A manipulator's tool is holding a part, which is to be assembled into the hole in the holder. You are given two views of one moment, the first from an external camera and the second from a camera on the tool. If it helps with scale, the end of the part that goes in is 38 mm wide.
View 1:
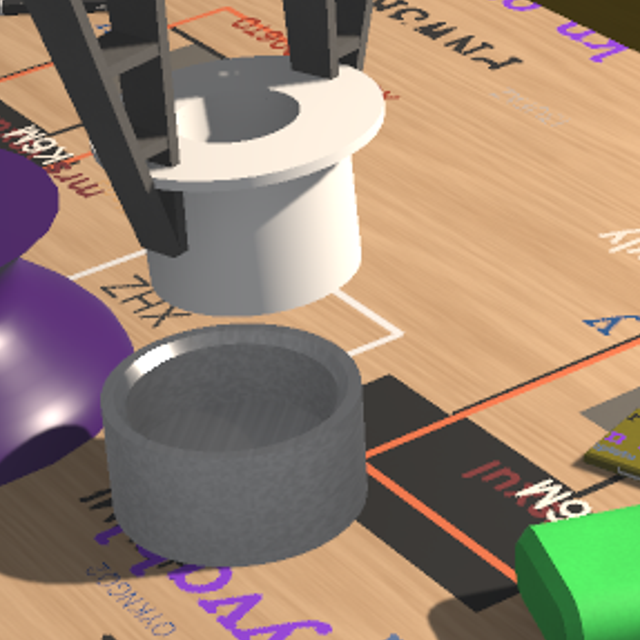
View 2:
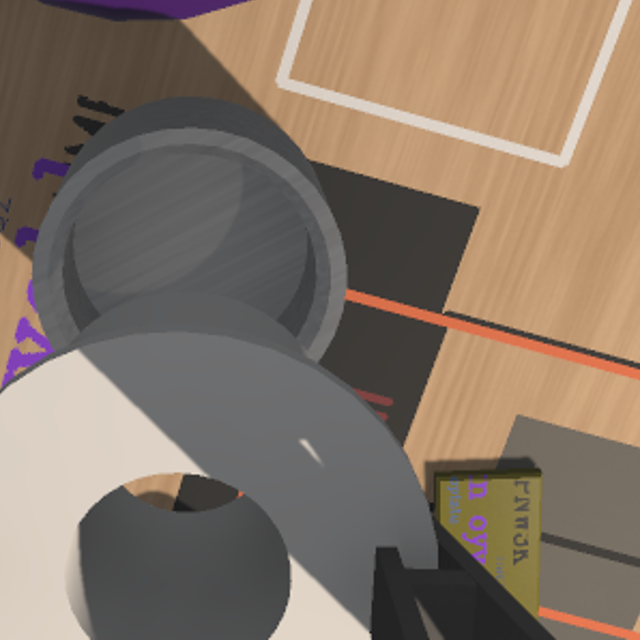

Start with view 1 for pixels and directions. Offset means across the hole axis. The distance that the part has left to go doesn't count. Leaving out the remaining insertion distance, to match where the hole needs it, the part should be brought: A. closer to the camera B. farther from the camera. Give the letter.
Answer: B
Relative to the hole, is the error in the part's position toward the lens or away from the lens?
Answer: Toward the lens
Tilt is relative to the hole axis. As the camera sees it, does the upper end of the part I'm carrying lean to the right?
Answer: No
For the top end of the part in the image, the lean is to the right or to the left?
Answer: left
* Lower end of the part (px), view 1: (255, 265)
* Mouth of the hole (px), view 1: (230, 388)
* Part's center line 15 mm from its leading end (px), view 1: (245, 190)
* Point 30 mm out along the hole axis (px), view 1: (218, 246)
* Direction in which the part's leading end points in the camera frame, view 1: [0.12, 0.83, 0.55]
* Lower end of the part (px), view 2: (186, 432)
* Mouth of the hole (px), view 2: (188, 281)
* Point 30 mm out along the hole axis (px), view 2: (185, 373)
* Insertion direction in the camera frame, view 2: [0.02, -0.22, 0.98]
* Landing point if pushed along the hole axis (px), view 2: (189, 334)
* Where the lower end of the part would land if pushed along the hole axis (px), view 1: (266, 402)
